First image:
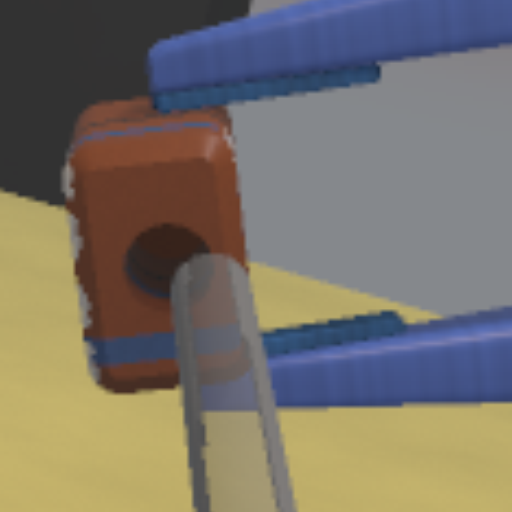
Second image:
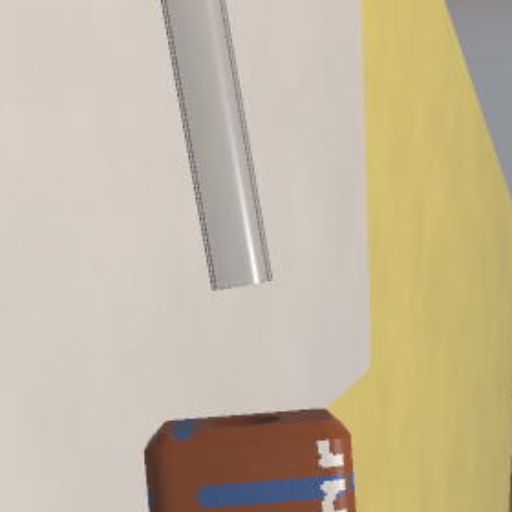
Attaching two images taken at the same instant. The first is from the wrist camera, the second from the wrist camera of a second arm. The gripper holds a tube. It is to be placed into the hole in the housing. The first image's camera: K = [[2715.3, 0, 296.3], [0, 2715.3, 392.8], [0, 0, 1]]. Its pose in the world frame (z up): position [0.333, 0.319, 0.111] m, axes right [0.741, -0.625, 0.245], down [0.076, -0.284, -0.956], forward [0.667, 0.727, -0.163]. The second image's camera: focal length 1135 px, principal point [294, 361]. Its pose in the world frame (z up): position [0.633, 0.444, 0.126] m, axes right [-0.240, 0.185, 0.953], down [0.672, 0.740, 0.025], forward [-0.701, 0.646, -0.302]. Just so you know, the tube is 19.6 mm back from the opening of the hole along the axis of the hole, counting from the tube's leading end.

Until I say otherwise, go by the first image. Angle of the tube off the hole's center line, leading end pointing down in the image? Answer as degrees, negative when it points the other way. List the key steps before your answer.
Leading end at [211, 292]
50 mm back along its center line: [237, 463]
If it were straight, that would be at [216, 414]
The difference has a component of 49.9 px down in the image
At about 10.94 px/mm, that's 49.9 / 10.94 = 4.6 mm
Its back end leans asin(4.6 / 50) = 5° that way, so its leading end points up in the image
Answer: -5

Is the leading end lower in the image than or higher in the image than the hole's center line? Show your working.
Leading end at [211, 292], hole at [168, 268]
Gap along the axis ≈ 19.6 mm
Pushed straight in, it lands at [209, 255]
Its miss has a component of 12.9 px up in the image
Scale that way ≈ 8.7 px/mm
Offset = 12.9 / 8.7 = 1.5 mm
Answer: higher

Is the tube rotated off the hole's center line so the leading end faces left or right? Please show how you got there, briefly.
Leading end at [211, 292]
50 mm back along its center line: [237, 463]
If it were straight, that would be at [216, 414]
The difference has a component of 21.0 px right
At about 11.36 px/mm, that's 21.0 / 11.36 = 1.8 mm
Its back end leans asin(1.8 / 50) = 2° that way, so its leading end points left
Answer: left
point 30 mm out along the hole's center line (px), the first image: [166, 329]
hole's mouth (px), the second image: [246, 421]
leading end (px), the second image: [242, 285]
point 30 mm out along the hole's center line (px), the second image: [229, 212]
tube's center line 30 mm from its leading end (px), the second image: [204, 67]
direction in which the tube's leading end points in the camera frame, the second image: [0.17, 0.98, 0.11]
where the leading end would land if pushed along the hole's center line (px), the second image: [253, 424]

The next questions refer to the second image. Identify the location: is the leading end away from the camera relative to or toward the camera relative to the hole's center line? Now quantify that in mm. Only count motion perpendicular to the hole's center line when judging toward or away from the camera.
toward, 4.8 mm
